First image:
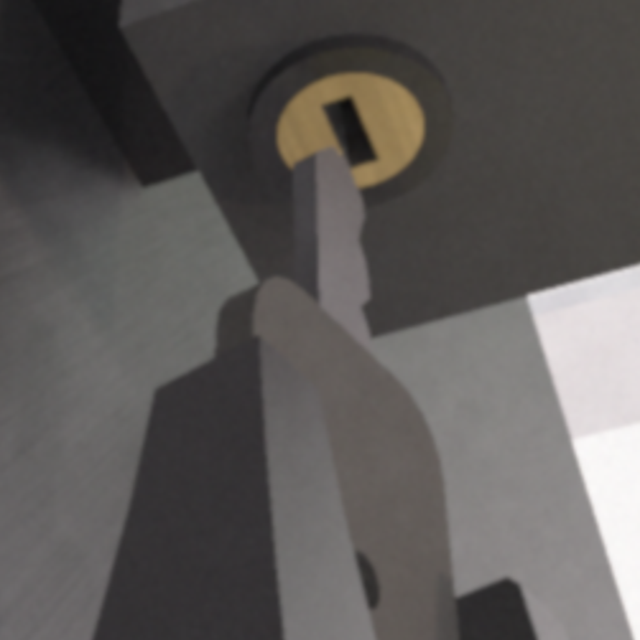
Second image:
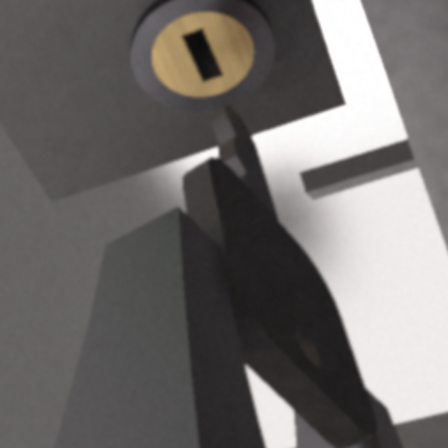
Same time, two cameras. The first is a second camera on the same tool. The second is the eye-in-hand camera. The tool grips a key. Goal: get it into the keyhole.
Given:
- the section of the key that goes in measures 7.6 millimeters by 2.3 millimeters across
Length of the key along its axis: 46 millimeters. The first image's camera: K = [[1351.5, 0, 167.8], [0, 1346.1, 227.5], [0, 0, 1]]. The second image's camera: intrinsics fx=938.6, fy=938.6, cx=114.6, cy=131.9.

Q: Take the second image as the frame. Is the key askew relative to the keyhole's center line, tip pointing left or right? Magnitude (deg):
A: 3 degrees left
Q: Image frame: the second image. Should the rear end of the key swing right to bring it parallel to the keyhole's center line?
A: No
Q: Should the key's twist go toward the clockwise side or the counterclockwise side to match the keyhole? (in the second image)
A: clockwise
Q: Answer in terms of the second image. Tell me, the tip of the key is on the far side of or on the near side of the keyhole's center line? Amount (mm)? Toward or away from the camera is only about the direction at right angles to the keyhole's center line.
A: 4.1 mm to the far side
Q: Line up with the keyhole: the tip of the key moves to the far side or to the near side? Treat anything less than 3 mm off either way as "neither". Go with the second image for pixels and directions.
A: Near side
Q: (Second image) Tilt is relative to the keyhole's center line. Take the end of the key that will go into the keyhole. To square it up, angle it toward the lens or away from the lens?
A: Toward the lens
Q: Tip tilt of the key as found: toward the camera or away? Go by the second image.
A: As found, the tip is tilted 5° away from the camera.
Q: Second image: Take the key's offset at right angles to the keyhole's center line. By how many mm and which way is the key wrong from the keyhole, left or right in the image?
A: 2.2 mm right
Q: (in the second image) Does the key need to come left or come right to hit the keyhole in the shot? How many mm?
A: Left, 2.2 mm
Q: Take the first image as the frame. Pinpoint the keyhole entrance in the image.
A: (350, 132)
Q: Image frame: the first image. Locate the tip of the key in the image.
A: (328, 158)
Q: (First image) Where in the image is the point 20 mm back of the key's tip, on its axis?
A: (334, 338)
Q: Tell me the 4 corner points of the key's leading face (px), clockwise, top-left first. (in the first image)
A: (310, 156), (332, 145), (347, 161), (325, 171)
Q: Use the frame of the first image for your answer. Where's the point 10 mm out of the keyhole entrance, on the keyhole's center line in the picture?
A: (359, 202)
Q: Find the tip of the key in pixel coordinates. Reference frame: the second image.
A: (228, 115)
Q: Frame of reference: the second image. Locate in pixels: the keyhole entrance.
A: (202, 55)
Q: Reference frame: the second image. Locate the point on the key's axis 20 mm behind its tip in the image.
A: (254, 212)
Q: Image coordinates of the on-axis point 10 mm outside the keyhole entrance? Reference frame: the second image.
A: (208, 100)
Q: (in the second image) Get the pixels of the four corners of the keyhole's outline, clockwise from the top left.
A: (180, 35), (202, 27), (223, 75), (202, 82)
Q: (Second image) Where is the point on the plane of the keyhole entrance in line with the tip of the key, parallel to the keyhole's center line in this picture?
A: (222, 77)
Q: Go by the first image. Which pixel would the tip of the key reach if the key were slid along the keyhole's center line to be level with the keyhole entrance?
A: (322, 101)
